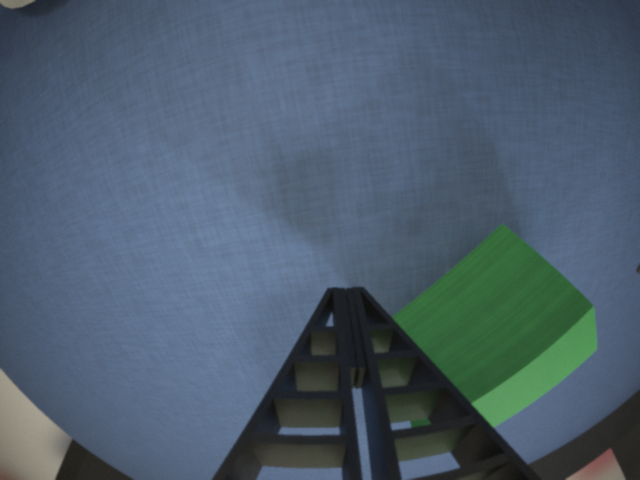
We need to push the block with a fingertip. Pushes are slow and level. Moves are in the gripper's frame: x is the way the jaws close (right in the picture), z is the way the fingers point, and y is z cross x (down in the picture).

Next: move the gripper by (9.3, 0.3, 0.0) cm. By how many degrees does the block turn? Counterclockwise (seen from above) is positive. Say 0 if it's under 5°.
-39

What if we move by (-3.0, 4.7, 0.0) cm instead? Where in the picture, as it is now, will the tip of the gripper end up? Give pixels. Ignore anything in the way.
(276, 373)

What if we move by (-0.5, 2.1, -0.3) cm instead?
(330, 342)

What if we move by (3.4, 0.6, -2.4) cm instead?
(450, 350)

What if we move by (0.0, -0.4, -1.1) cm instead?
(348, 309)

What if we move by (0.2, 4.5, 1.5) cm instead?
(342, 347)

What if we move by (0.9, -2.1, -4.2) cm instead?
(411, 343)
